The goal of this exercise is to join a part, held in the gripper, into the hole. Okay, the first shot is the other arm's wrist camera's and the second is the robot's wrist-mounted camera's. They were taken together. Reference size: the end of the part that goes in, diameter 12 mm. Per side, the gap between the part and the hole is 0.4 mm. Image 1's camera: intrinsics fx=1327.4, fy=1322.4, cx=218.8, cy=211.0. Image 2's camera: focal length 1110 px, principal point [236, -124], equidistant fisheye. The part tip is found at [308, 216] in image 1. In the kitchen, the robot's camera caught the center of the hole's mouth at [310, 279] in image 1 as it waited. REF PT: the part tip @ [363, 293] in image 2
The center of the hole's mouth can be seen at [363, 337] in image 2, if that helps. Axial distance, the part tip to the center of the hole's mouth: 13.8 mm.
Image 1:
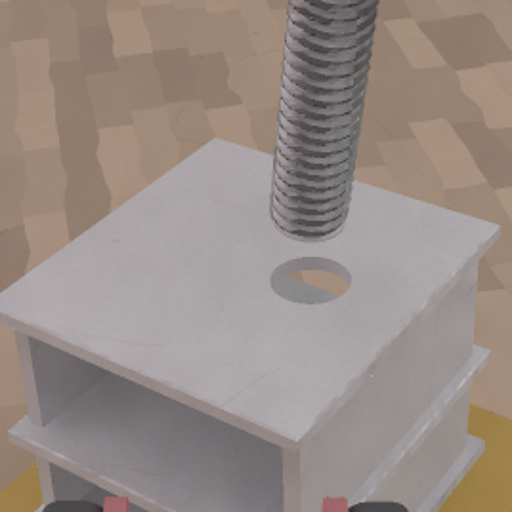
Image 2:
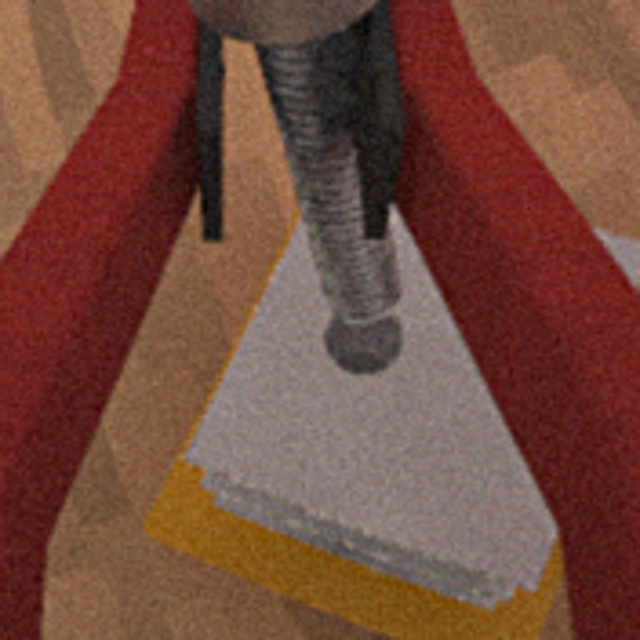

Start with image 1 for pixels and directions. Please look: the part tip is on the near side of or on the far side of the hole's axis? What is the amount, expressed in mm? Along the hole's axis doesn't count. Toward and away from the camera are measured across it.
near side, 3 mm
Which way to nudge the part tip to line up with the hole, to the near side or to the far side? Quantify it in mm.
far side, 3 mm
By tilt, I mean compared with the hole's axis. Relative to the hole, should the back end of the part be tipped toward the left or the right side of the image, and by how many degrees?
Toward the left side, 5 degrees
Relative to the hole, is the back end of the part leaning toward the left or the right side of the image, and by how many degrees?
Toward the right side, 5 degrees
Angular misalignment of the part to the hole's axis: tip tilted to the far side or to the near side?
far side
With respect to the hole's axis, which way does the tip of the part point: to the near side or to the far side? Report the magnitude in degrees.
far side, 12 degrees
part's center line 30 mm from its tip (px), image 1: [326, 60]
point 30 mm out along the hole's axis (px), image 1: [307, 112]
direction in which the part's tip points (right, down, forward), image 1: [-0.03, 0.71, 0.71]
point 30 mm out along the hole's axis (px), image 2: [369, 275]
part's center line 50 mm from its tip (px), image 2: [315, 82]
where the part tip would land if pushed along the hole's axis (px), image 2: [361, 321]
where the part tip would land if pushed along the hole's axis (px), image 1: [309, 290]
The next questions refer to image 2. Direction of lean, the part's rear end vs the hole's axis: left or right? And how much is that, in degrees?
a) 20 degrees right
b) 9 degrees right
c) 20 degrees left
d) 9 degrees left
d
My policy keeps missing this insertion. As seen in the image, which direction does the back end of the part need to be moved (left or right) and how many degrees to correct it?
Right, 9 degrees
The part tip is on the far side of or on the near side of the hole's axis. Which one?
far side
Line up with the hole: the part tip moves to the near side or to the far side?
near side
